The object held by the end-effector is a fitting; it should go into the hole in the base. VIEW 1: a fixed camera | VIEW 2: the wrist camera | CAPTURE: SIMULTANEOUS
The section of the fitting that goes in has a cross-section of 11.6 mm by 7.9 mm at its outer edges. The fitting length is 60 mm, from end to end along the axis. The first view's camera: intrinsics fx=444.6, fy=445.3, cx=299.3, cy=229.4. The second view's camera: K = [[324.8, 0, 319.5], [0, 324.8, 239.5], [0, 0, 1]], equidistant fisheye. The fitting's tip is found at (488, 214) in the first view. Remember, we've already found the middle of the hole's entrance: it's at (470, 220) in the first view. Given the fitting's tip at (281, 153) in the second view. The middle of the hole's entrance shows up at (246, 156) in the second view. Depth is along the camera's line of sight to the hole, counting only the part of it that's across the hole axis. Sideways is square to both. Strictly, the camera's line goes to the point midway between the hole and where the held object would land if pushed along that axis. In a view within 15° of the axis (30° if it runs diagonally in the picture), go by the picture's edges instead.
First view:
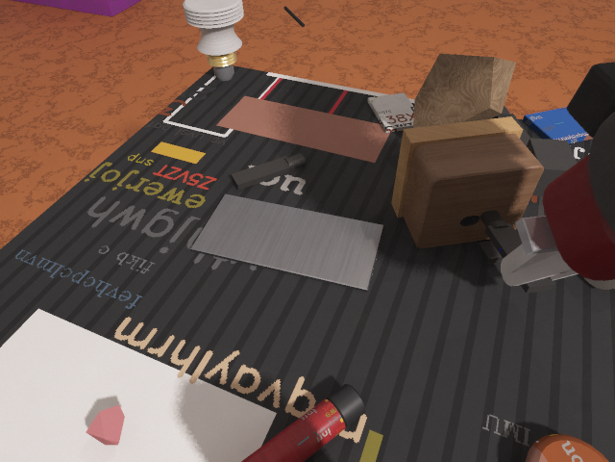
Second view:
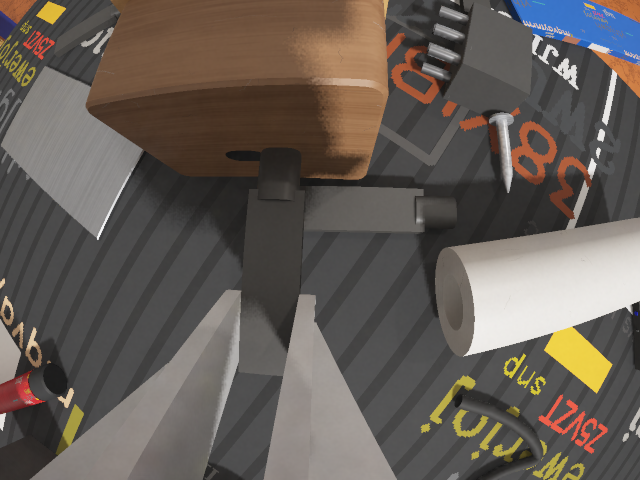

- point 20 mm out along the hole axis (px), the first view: (483, 244)
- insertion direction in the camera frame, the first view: [-0.15, -0.72, 0.68]
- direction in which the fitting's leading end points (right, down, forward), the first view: [-0.16, -0.68, 0.71]
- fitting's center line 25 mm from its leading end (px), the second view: (274, 241)
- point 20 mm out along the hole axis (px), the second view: (239, 222)
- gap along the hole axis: 0.3 mm
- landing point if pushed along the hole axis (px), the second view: (281, 151)
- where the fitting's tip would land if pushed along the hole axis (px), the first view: (488, 214)
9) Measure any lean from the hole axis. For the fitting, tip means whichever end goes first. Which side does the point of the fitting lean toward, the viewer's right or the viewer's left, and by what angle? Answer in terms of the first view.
The viewer's left, 2.0°
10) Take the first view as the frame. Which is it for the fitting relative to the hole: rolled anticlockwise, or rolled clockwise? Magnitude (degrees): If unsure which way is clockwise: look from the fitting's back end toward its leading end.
clockwise, 2.9 degrees
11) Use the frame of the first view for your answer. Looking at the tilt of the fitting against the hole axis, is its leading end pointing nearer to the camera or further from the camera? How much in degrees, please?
further, 1.6 degrees
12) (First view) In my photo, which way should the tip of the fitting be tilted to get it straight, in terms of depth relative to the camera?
Toward the camera
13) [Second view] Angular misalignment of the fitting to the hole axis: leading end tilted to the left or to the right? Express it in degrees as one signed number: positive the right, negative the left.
-0.1
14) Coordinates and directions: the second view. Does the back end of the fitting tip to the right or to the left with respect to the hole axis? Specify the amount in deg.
right, 0.1 degrees
